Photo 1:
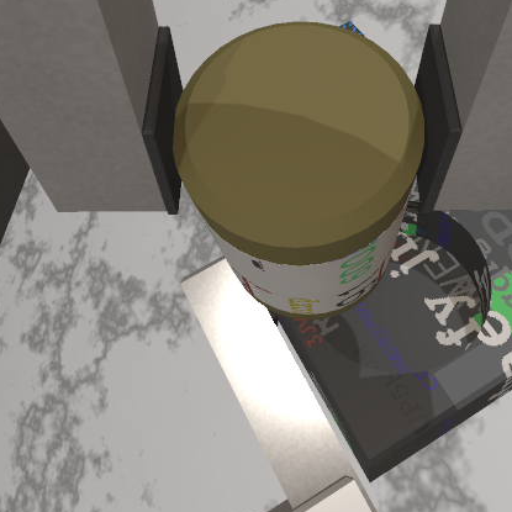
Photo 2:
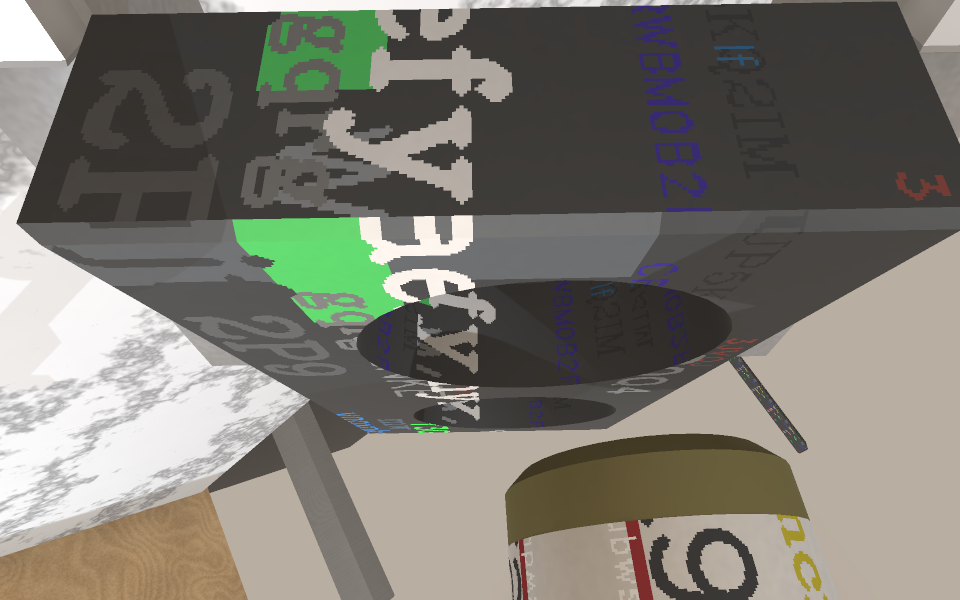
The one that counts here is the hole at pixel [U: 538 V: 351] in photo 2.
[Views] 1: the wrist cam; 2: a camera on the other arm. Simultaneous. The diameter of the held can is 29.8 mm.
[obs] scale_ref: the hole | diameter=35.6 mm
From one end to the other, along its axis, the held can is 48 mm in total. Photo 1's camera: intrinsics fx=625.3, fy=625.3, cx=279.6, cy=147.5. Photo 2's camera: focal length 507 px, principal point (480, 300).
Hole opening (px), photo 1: (394, 278)
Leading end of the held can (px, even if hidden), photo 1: (309, 239)
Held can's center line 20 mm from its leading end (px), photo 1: (305, 201)
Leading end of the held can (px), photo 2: (635, 469)
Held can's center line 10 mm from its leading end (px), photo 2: (656, 569)
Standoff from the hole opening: 0.0109 m
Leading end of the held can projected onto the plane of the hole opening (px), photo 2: (624, 373)
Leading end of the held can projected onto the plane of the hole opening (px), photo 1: (314, 264)
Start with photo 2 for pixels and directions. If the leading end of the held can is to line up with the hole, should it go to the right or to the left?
Left
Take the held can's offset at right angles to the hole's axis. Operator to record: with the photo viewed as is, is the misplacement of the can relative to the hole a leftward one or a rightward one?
Rightward
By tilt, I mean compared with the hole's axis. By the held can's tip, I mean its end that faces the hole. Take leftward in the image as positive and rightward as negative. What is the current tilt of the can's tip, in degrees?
4°
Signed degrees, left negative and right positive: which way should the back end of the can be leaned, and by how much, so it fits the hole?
-4°
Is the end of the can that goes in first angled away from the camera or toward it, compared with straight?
away
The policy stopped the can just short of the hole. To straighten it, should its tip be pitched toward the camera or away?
Its tip should be pitched toward the camera.
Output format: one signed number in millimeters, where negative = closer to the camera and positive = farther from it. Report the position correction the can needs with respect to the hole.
-12.9
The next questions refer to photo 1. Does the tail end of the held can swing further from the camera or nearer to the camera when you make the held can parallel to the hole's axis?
Further
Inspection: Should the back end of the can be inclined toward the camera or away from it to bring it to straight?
The back end should be inclined 10° away from the camera.
